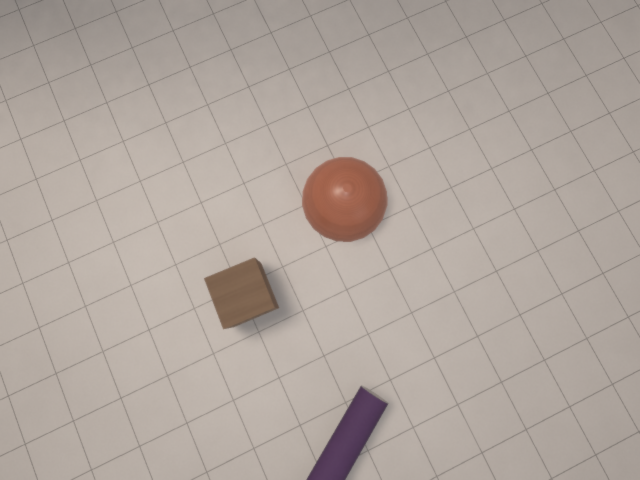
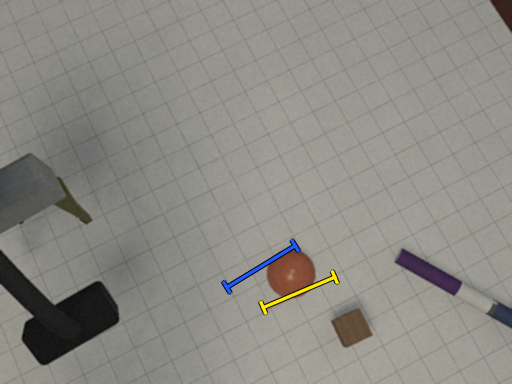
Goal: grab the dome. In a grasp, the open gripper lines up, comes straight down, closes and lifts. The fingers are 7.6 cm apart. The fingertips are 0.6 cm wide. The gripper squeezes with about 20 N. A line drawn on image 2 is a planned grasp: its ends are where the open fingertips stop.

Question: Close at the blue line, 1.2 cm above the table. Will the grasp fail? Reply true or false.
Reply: true
